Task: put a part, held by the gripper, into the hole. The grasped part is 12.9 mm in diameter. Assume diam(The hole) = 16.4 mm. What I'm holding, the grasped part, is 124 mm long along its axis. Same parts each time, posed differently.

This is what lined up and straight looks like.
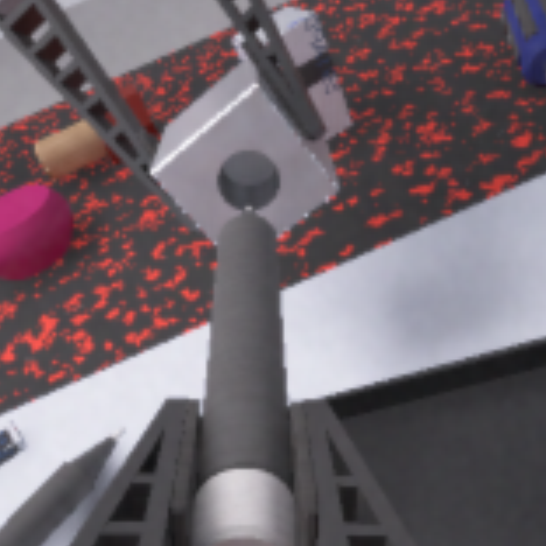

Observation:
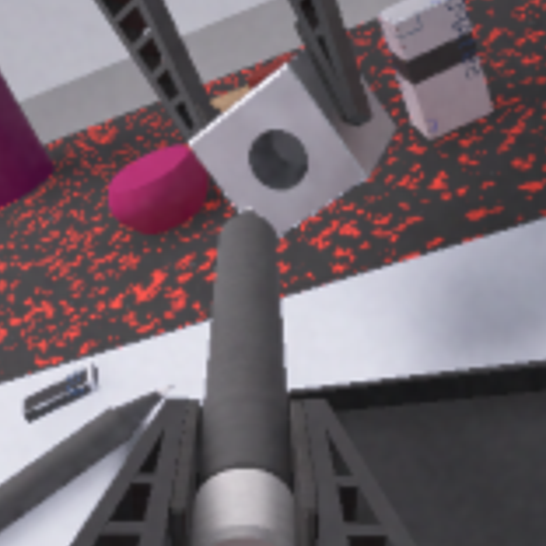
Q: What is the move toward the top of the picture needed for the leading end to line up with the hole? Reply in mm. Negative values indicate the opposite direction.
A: +3.0
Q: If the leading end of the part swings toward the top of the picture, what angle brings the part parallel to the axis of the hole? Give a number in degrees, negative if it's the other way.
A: +2
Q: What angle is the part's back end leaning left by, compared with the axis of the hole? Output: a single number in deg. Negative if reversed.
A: -17
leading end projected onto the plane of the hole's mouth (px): (279, 171)
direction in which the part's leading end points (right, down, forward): [-0.01, -0.51, 0.86]

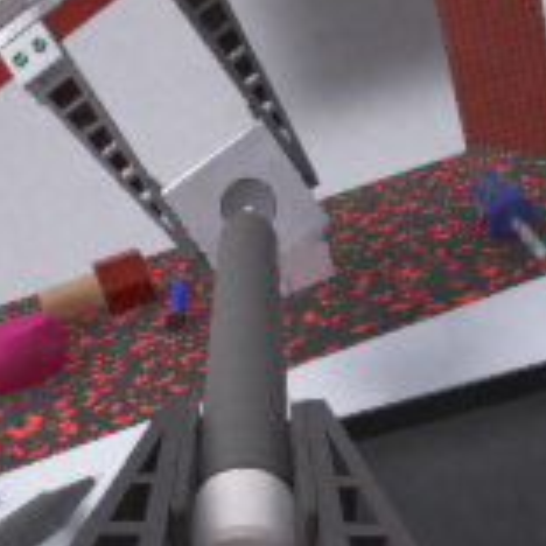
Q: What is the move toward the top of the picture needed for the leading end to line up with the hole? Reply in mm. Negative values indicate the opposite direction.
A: +0.4
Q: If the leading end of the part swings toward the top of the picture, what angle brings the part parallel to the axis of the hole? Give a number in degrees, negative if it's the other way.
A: -19
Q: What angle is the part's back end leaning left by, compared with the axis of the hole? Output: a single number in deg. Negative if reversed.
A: +1
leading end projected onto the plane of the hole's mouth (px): (247, 207)
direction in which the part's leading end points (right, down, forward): [-0.01, -0.51, 0.86]

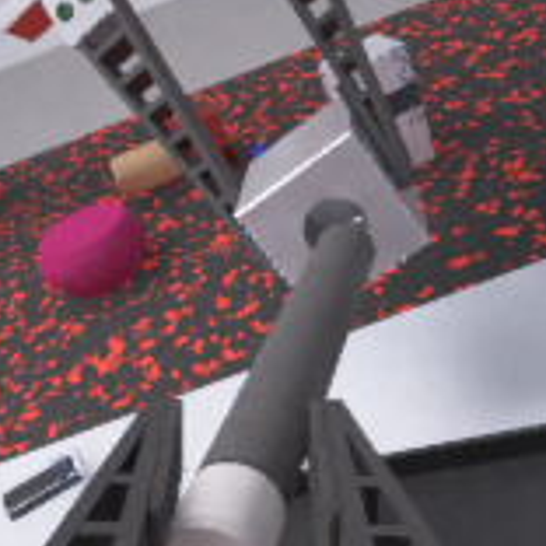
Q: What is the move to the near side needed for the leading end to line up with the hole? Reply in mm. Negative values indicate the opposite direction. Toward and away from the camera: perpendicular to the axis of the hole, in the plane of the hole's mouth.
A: -5.4
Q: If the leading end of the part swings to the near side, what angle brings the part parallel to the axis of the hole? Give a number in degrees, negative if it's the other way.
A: +2
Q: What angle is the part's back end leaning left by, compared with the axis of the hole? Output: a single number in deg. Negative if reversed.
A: +9
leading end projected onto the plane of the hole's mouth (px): (358, 206)
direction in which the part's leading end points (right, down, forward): [0.24, -0.48, 0.85]

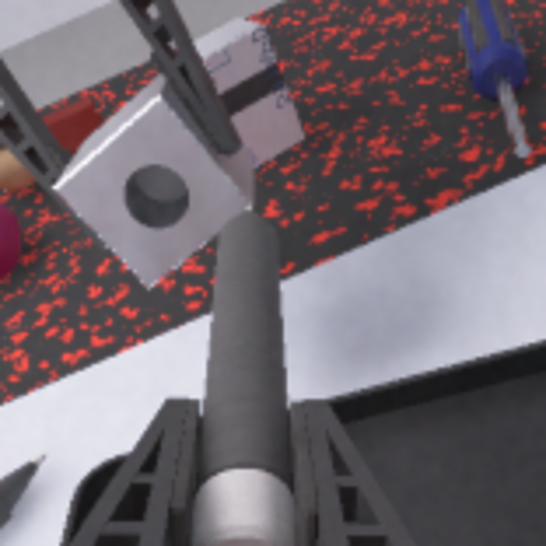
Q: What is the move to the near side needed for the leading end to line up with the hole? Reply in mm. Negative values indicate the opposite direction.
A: -4.8
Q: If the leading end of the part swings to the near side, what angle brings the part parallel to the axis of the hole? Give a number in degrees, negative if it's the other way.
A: -1
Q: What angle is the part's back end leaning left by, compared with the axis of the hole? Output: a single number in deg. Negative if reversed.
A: 0
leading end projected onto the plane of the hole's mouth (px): (248, 196)
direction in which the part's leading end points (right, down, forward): [-0.01, -0.51, 0.86]
